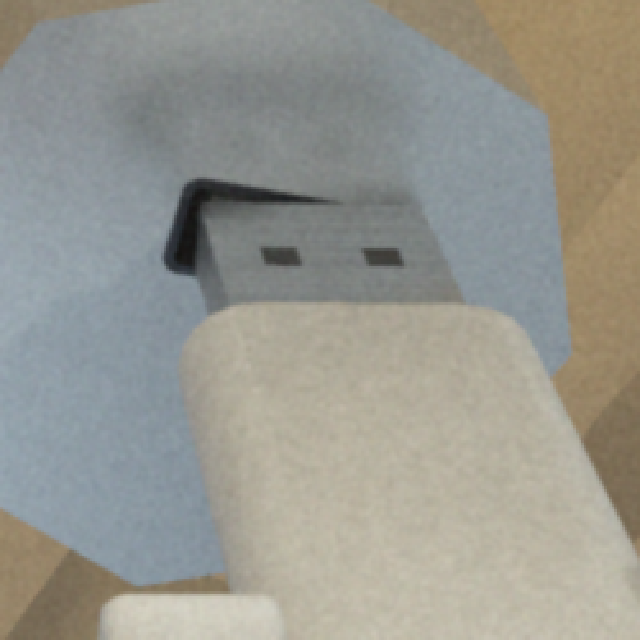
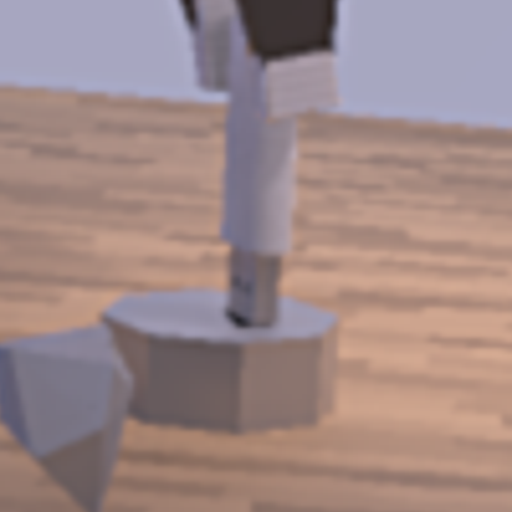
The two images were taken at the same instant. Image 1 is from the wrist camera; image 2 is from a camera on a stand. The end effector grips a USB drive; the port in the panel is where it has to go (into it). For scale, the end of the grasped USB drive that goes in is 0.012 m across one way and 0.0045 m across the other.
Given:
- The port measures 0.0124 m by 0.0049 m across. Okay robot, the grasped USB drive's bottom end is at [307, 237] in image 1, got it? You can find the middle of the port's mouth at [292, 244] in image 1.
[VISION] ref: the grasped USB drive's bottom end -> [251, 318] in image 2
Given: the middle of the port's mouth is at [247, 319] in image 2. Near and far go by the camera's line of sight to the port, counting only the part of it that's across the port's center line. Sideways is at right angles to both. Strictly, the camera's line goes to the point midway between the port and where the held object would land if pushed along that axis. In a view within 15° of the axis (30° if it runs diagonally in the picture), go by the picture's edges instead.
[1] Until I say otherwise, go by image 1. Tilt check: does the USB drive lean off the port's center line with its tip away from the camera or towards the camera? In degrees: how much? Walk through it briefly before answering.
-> If it were straight, the USB drive would be seen about 33° from end-on
It's seen about 32° from end-on
Its back end leans 33 - 32 = 1° towards the camera, so its tip points away from the camera
Answer: 1° away
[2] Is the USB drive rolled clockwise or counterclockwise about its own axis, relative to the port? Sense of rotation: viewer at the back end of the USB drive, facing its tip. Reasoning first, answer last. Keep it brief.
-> Across its tip, its midline runs from [196, 236] to [418, 238]
Matched to the port, that would run from [200, 217] to [414, 257]
So it's rolled about 11° counterclockwise
Answer: counterclockwise
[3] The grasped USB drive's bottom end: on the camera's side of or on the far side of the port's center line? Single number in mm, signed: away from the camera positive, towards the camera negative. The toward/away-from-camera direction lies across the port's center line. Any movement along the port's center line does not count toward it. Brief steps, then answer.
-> Image 1: tip at [307, 237], port at [292, 244]
Image 2: tip at [251, 318], port at [247, 319]
Let g be the gap along the axis, d the offset away from image 1's camera, and s the offset to the right in image 1
s ≈ 0.9 mm
In image 1 it looks -0.1 mm out along the axis: 0.55 g + 0.84 d = -0.1
In image 2 it looks 0.2 mm out along the axis: 0.98 g - 0.16 d - 0.15 s = 0.2
Solving: g = 0.3 mm, d = -0.3 mm
Answer: -0.3
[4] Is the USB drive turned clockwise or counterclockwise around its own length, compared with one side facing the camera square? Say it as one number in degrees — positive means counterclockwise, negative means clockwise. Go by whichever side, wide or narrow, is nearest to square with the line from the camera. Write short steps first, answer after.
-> Across its tip, its midline runs from [196, 236] to [418, 238]
Square to the camera, that would run from [202, 272] to [414, 202]
So it's rolled about 22° clockwise
Answer: -22
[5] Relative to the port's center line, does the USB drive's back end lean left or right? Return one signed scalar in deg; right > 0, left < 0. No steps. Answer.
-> -1
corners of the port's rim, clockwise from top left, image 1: [194, 186], [414, 225], [389, 301], [171, 263]
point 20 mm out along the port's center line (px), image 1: [381, 469]
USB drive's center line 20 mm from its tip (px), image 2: [257, 198]
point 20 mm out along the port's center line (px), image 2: [253, 200]
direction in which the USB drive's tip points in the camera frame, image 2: [-0.09, 0.97, 0.21]
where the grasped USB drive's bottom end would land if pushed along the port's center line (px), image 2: [251, 319]
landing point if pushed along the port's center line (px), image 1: [306, 235]
